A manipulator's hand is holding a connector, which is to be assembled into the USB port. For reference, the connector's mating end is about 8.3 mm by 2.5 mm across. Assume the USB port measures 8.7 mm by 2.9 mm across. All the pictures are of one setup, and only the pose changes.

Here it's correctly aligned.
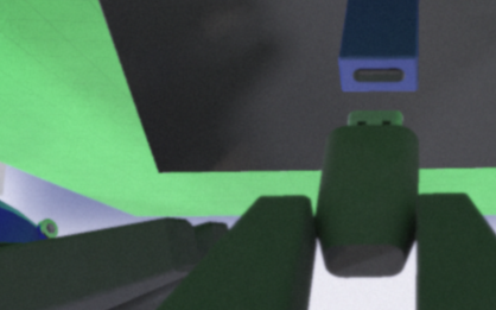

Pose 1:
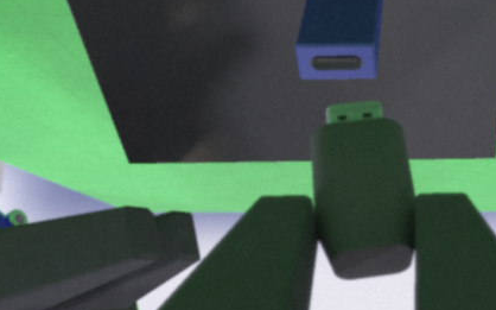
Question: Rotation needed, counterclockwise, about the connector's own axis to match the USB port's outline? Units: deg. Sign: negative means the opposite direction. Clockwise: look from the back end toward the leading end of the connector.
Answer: 0

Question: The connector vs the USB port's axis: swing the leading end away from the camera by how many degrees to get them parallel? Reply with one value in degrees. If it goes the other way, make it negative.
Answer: 3

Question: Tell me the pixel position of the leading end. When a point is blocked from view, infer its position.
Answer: x=353, y=107

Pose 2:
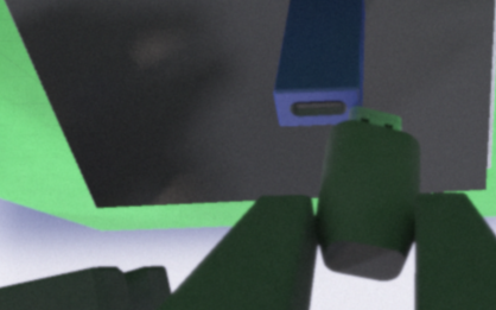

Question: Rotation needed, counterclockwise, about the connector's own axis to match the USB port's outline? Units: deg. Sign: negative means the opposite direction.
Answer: 19

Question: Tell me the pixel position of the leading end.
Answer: x=375, y=115

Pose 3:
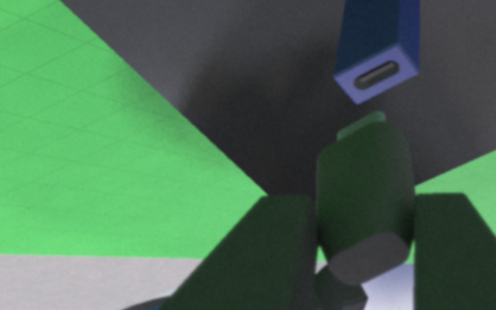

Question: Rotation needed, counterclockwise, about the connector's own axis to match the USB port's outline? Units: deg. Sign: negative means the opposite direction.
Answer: 1

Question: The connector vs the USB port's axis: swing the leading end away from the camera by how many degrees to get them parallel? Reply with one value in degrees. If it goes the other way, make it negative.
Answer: -5

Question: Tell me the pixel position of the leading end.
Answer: x=361, y=125

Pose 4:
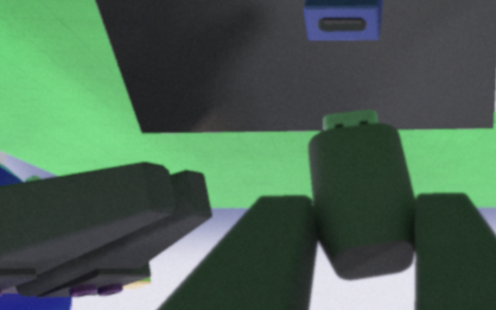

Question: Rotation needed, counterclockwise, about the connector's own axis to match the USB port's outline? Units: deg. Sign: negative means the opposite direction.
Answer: 0

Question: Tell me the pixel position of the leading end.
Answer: x=349, y=117

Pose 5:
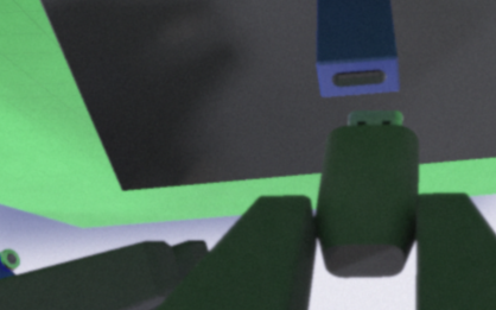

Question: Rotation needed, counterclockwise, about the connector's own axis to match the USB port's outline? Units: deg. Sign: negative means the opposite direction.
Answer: 1

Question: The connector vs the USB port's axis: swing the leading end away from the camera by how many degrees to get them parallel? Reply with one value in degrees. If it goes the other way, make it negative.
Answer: -1

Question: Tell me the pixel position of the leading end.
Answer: x=375, y=115

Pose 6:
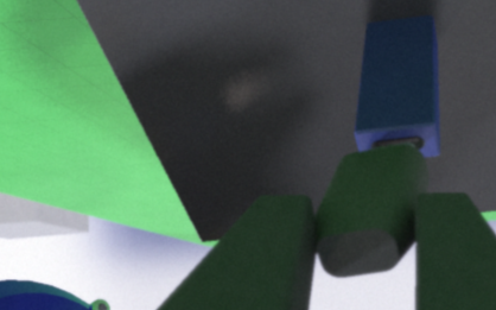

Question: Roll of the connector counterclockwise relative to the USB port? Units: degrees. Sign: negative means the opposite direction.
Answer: 5

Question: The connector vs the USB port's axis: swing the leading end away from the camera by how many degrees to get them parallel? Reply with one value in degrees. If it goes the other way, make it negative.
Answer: -15

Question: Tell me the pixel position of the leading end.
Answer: x=390, y=151

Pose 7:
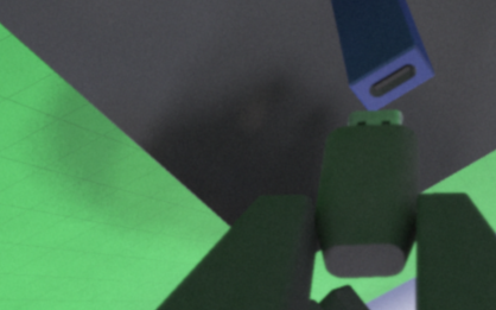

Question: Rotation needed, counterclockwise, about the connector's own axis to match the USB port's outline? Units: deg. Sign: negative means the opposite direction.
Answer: 26

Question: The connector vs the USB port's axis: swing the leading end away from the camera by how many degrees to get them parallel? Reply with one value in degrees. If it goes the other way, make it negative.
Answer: 2

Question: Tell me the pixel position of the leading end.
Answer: x=375, y=115
